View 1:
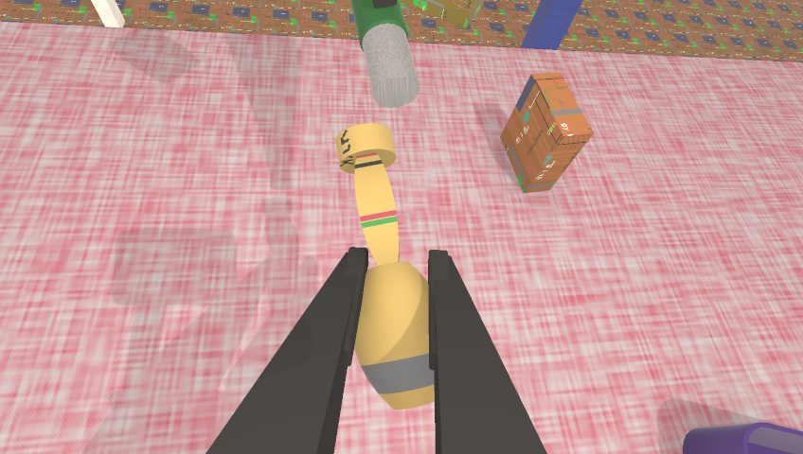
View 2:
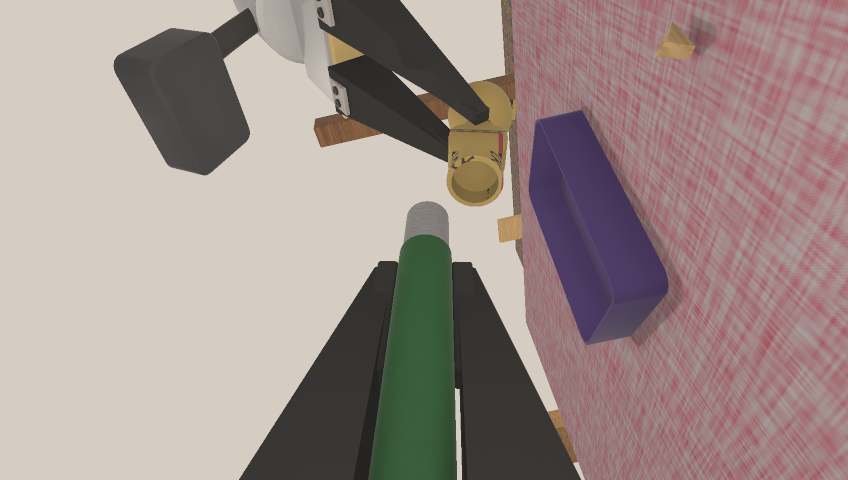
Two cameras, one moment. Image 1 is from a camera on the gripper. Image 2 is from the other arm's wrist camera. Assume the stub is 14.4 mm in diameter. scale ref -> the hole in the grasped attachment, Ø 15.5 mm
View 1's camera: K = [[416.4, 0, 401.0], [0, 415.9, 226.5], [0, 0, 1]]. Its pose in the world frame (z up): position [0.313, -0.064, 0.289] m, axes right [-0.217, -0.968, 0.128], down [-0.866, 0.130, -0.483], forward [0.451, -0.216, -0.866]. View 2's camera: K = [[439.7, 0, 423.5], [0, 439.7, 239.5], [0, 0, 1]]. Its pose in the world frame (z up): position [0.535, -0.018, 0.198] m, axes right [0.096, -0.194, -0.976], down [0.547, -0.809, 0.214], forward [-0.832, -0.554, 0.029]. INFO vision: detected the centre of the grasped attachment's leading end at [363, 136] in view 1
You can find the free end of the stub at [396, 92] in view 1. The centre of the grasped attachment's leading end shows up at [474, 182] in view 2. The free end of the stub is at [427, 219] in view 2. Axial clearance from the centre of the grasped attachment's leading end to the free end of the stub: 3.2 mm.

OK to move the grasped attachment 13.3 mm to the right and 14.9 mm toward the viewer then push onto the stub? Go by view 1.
Not yet. Swing the grasped attachment's tail end 5.3° toward the viewer, pivoting on its leading end. Then make that move, and slide it straight on.
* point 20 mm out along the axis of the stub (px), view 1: [410, 149]
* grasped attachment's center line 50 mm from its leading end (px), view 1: [391, 283]
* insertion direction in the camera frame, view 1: [-0.20, -0.92, 0.33]
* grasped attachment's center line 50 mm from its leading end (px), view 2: [479, 127]
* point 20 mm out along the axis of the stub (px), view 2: [429, 191]
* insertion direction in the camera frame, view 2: [-0.04, 0.57, -0.82]
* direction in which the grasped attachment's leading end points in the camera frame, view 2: [-0.13, 0.57, -0.81]
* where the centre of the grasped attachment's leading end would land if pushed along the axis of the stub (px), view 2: [475, 187]
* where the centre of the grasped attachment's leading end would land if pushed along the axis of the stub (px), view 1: [361, 128]
